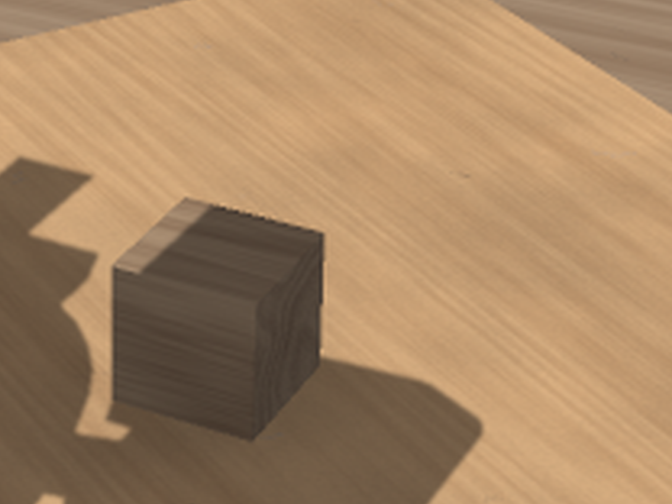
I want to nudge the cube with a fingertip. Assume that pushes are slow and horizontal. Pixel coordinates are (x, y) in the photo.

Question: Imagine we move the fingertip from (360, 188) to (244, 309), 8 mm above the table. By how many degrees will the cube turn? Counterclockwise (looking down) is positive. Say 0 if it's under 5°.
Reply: 0
